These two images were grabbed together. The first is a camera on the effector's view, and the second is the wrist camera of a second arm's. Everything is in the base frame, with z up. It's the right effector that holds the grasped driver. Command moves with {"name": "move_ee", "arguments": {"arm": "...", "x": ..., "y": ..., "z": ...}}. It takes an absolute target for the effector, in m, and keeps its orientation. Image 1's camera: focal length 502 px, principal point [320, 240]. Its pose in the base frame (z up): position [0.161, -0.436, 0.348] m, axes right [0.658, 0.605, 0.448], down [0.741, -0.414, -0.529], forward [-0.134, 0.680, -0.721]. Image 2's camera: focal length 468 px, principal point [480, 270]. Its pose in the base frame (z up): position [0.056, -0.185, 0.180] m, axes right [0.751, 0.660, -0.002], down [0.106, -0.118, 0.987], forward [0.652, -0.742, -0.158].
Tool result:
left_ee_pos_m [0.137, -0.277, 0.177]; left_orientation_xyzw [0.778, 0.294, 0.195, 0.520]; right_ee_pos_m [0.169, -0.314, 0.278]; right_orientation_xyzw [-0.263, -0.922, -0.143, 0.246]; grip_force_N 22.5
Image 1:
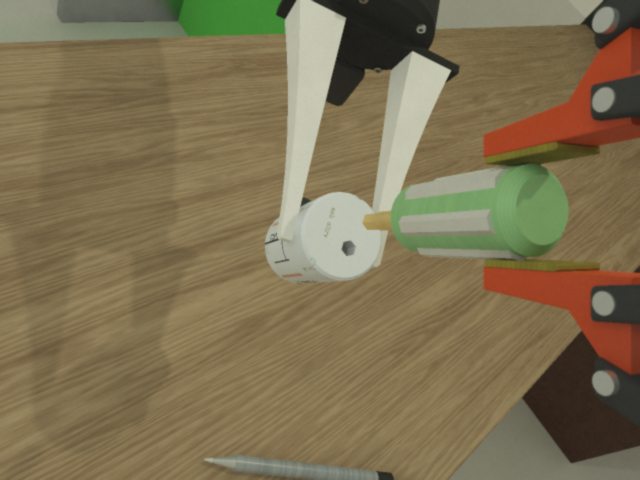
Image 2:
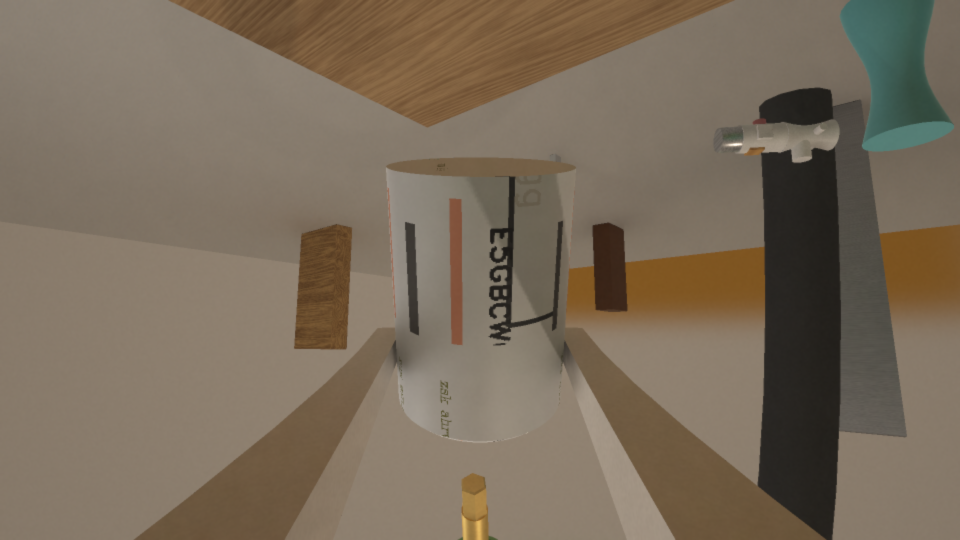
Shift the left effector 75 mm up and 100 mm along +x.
{"name": "move_ee", "arguments": {"arm": "left", "x": 0.237, "y": -0.277, "z": 0.252}}

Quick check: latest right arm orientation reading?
[-0.263, -0.922, -0.143, 0.246]

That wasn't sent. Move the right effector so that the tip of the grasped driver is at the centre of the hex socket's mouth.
{"name": "move_ee", "arguments": {"arm": "right", "x": 0.169, "y": -0.307, "z": 0.252}}
